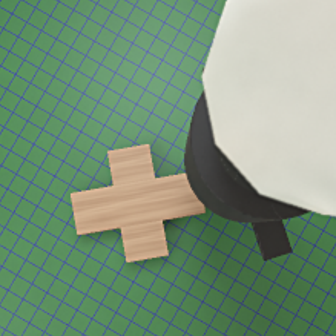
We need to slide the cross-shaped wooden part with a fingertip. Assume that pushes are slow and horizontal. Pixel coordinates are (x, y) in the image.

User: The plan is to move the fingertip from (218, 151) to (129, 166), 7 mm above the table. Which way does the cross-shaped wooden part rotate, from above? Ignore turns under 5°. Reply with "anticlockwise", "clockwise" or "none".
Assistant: anticlockwise
